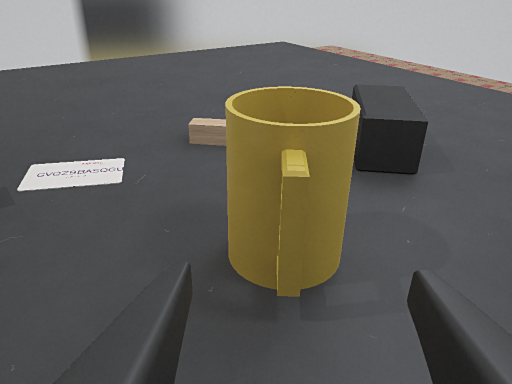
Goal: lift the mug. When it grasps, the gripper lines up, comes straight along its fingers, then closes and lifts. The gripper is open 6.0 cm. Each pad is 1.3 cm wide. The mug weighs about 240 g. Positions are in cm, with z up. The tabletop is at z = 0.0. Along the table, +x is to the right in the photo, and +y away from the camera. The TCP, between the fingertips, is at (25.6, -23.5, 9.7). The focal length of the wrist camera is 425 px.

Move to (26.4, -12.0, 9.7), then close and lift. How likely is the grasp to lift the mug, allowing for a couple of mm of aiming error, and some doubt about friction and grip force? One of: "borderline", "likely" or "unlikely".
likely
